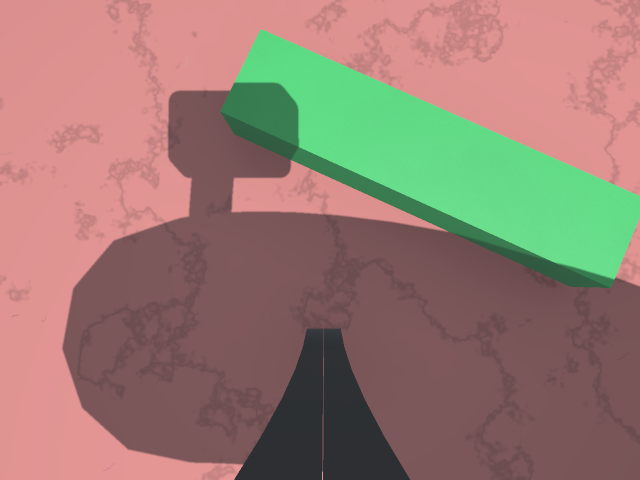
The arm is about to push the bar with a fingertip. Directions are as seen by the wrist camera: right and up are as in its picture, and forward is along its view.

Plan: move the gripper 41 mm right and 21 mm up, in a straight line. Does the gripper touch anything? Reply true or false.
false

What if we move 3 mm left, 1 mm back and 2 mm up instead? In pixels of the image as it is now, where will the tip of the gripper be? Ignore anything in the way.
[314, 328]

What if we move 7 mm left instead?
[304, 335]
